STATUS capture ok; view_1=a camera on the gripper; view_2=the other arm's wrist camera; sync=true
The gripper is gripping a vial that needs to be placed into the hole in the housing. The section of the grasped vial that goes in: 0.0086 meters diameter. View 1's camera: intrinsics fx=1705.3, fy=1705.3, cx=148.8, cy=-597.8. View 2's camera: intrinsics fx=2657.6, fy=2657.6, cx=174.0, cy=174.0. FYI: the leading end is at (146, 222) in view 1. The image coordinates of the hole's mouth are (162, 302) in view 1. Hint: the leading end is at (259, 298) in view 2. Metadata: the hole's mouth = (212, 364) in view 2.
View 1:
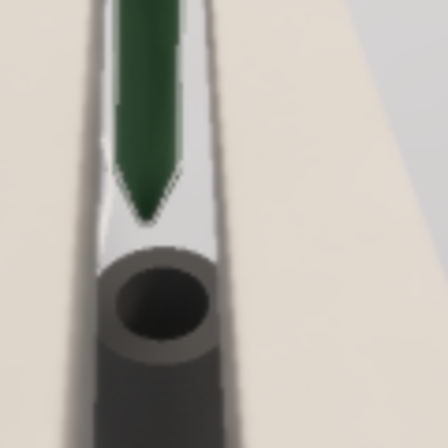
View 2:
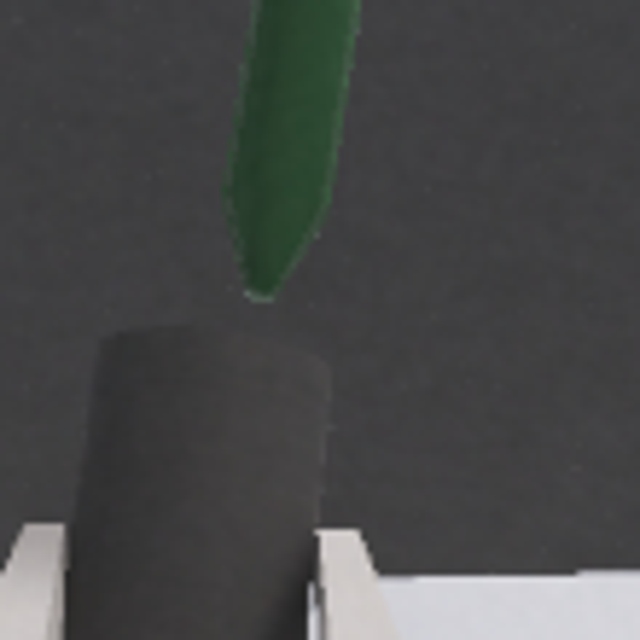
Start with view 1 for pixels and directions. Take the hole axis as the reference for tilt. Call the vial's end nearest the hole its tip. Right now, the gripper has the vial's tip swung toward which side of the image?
Left
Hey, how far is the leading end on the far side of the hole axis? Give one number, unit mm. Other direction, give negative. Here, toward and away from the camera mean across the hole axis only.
5
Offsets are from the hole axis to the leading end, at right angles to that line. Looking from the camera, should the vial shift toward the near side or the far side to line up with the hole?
Near side
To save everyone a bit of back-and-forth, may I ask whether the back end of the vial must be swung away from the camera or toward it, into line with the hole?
Toward
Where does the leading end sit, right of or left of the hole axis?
left
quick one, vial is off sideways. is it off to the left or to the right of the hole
to the left
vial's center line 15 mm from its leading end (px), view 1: (146, 115)
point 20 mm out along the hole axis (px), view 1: (159, 164)
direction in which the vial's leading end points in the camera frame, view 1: [-0.01, 0.97, 0.24]
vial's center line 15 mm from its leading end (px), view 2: (287, 122)
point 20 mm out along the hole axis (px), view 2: (240, 119)
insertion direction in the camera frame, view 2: [-0.11, 0.93, -0.35]
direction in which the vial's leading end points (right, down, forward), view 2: [-0.16, 0.92, -0.34]
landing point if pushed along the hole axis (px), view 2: (250, 385)
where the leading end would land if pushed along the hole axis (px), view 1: (147, 269)
